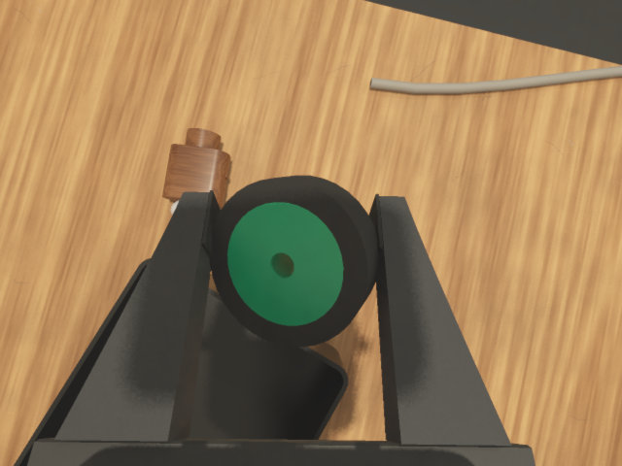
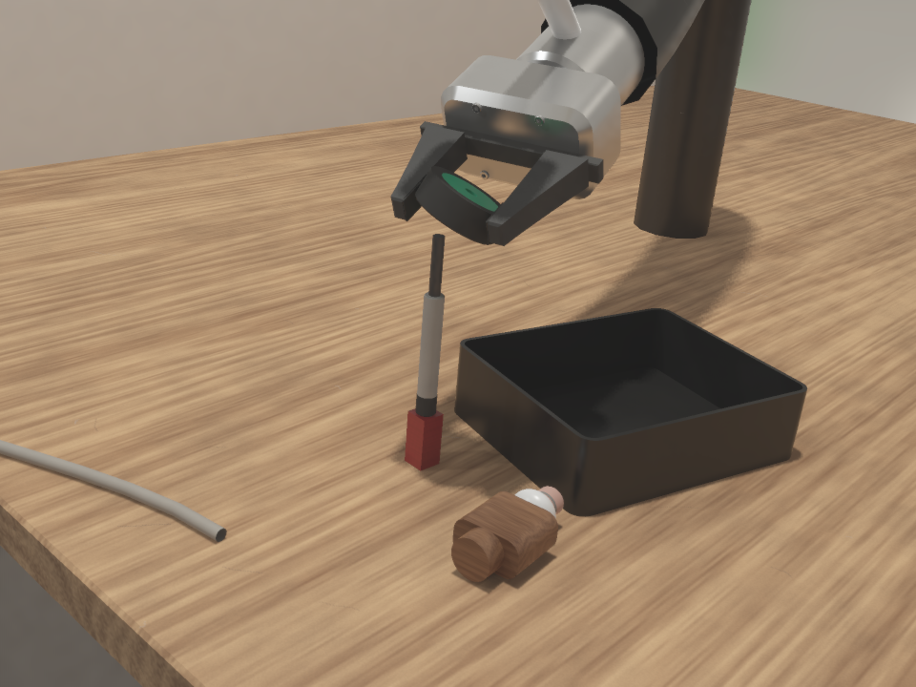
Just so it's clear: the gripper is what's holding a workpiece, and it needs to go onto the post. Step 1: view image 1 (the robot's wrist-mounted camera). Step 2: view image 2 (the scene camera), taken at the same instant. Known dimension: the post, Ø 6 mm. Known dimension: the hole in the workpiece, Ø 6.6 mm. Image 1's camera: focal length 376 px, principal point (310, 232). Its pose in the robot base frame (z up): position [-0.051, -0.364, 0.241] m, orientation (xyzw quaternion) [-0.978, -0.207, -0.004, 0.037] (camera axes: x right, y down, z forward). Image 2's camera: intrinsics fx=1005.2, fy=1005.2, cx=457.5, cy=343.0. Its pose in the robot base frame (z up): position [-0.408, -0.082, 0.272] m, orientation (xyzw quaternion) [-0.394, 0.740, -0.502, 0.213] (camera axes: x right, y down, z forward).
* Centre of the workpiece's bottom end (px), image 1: (304, 251)
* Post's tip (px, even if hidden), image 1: (327, 251)
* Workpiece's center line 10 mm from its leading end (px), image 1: (290, 260)
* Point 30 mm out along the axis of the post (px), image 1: (336, 248)
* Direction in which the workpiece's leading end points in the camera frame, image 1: [0.36, -0.19, 0.91]
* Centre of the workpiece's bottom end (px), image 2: (454, 219)
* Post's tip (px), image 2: (438, 235)
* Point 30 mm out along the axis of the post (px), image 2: (443, 173)
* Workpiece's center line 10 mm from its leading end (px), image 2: (465, 201)
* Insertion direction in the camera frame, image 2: [-0.08, 0.91, 0.41]
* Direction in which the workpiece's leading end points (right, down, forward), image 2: [-0.53, 0.79, 0.32]
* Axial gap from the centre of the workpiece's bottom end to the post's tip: 10 mm
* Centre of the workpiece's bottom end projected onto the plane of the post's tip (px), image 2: (452, 238)
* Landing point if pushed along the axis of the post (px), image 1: (304, 252)

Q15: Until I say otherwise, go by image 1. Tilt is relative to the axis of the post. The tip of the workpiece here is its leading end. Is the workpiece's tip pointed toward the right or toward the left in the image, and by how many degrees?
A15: Toward the right, 23°

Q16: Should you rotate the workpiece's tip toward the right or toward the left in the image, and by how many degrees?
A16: Toward the left, 23°

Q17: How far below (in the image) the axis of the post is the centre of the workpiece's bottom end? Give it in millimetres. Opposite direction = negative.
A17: 0

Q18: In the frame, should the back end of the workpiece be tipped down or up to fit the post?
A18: up

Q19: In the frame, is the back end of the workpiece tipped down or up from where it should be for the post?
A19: down

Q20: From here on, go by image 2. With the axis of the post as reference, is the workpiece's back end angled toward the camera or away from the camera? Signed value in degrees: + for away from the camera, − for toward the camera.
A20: +2

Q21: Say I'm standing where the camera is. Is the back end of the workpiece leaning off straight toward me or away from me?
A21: Away

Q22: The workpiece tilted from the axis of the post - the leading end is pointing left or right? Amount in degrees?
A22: Left, 27°
